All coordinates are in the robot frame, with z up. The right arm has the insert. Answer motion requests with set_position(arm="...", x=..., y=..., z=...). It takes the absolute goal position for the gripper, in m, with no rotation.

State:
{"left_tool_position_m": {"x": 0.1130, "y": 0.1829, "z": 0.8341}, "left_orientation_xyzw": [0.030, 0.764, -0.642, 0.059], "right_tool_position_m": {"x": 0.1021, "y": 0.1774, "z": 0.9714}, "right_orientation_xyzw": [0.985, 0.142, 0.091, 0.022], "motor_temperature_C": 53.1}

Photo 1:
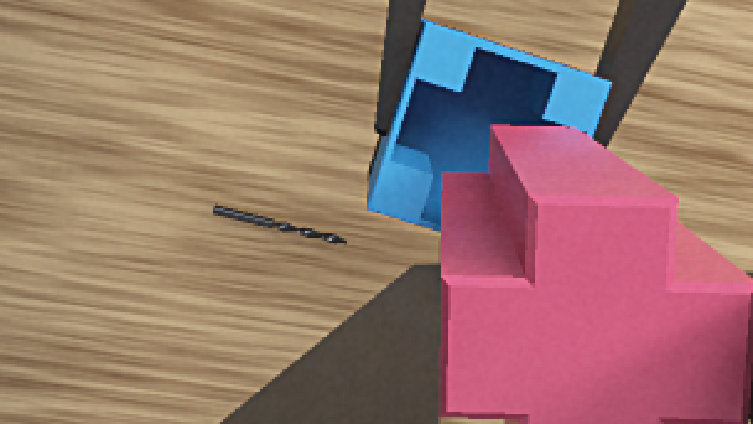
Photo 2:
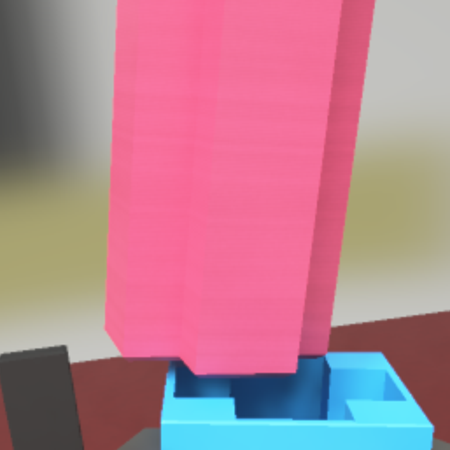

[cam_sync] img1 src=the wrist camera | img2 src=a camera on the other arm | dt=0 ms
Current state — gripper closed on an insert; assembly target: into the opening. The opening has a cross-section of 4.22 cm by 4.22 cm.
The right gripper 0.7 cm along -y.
set_position(arm="right", x=0.1021, y=0.1704, z=0.9714)
